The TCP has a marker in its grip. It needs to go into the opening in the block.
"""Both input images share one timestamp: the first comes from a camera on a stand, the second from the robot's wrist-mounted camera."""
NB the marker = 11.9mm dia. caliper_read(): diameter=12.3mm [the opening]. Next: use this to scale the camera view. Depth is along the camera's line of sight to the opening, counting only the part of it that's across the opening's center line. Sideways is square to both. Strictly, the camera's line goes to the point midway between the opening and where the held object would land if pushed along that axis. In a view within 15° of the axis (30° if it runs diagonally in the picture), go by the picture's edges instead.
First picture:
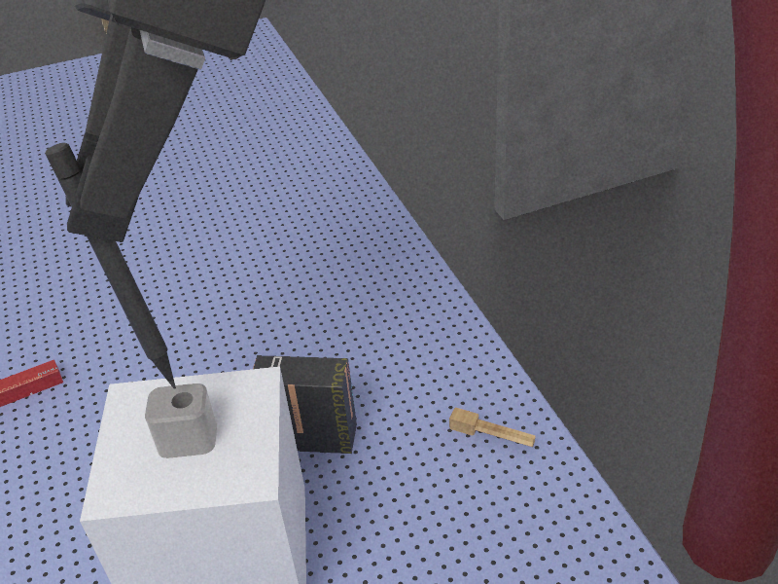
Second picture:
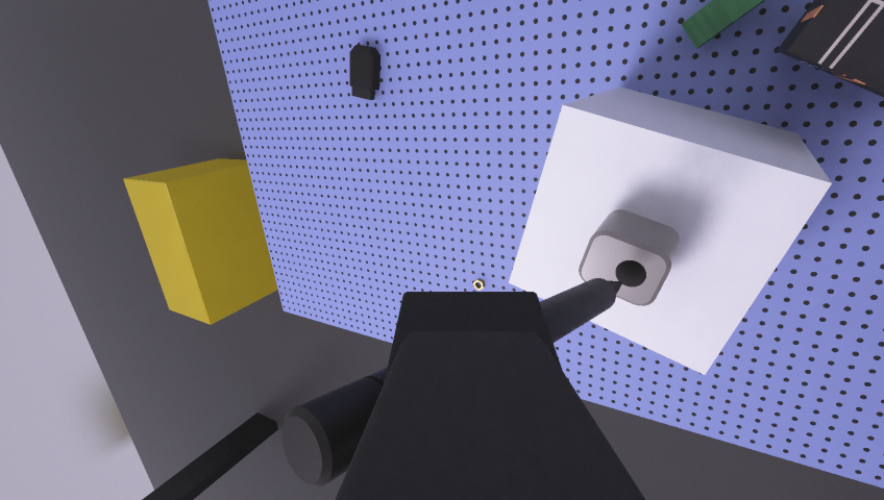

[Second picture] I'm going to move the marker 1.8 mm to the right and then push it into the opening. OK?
No. Tilt the marker's rear end 11° to the right and 11° further from the camera, pivoting on its leading end. Then make that move, and guide it straight in.
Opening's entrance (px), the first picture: (182,400)
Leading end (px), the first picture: (174,388)
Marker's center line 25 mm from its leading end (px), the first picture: (157,352)
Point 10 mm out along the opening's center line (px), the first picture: (178,388)
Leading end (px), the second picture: (620,283)
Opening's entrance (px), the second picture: (630,273)
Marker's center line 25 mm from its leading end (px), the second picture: (599,294)
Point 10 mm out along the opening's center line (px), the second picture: (625,283)
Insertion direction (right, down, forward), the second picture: [0.51, -0.36, 0.78]
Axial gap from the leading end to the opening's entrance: 10.5 mm
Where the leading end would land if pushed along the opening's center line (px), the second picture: (626,272)
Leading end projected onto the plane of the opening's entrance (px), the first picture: (179,401)
